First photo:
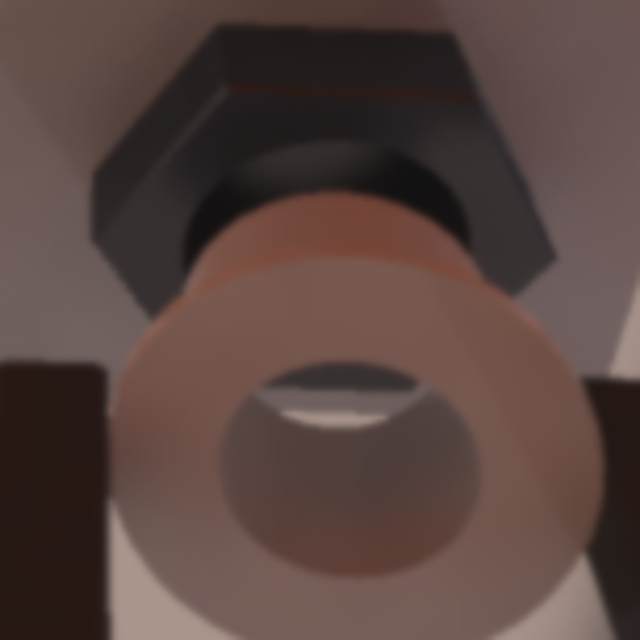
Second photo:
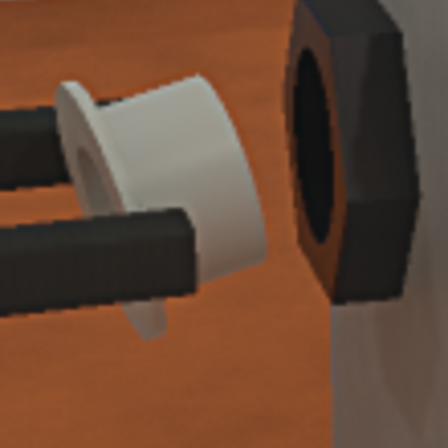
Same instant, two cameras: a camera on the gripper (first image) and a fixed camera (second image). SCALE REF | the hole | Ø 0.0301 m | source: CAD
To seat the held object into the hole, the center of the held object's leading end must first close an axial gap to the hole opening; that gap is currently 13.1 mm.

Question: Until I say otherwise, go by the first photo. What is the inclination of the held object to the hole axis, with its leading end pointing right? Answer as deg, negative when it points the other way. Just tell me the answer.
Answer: +3.3
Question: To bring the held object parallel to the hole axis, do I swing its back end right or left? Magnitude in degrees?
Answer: right, 3.3°
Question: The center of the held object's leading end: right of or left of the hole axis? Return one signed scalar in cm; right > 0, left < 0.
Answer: -0.05
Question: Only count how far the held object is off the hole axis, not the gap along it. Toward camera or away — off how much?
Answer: 2.6 mm toward the camera.
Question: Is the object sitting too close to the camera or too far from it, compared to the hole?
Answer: Too close
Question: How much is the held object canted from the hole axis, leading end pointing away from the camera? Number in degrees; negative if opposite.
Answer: +14.2
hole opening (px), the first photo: (325, 252)
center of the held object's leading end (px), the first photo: (335, 332)
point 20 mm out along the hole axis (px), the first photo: (356, 408)
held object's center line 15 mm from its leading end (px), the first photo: (344, 434)
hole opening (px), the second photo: (313, 145)
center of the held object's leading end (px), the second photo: (229, 169)
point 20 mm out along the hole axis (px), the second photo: (181, 156)
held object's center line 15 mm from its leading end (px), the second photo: (134, 202)
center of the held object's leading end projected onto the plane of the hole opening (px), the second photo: (314, 162)
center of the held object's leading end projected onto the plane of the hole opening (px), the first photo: (316, 235)
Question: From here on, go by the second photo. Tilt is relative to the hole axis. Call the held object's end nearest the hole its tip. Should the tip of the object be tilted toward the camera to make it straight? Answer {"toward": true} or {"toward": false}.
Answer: {"toward": true}
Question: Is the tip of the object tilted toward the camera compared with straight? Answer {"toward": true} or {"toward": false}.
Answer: {"toward": false}
